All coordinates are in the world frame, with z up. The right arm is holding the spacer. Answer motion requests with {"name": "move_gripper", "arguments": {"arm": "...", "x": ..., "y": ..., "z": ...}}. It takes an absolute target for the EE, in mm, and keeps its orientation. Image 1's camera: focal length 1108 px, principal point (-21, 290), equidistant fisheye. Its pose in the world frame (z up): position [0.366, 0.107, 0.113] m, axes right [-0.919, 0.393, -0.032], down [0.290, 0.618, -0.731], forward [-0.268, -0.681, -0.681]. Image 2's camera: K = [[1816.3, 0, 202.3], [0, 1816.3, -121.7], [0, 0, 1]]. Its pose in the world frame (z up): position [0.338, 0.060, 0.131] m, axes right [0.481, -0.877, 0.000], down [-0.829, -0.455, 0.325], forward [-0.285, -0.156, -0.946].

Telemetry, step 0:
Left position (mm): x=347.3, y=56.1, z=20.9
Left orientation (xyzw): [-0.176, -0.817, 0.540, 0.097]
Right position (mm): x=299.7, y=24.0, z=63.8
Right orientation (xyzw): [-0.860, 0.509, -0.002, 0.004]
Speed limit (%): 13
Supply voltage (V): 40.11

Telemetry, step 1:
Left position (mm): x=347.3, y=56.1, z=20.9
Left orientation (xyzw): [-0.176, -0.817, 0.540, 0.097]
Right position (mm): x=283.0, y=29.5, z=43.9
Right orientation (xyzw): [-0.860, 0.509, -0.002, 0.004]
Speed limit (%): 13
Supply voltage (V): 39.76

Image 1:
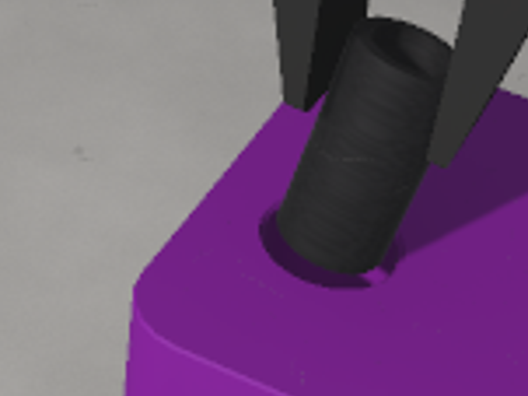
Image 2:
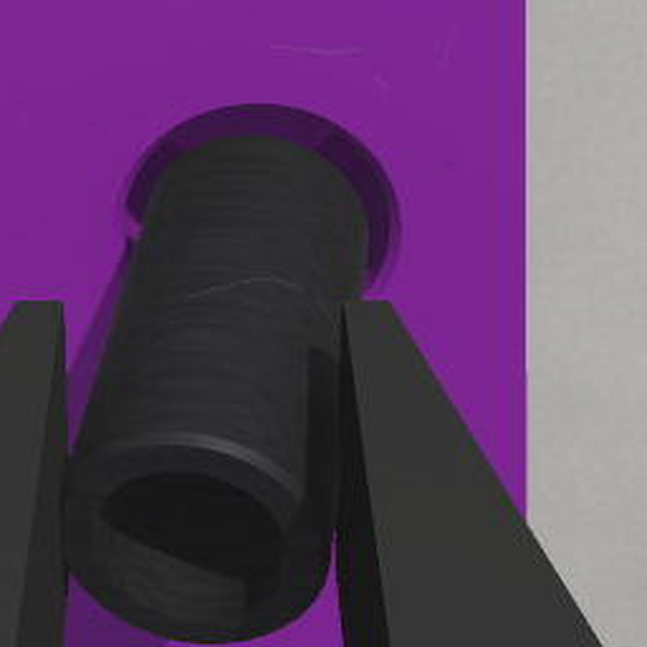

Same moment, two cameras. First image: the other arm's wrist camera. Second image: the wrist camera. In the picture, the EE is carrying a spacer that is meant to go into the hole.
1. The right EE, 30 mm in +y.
{"name": "move_gripper", "arguments": {"arm": "right", "x": 283.0, "y": 59.5, "z": 43.9}}
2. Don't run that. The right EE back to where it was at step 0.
{"name": "move_gripper", "arguments": {"arm": "right", "x": 299.7, "y": 24.0, "z": 63.8}}
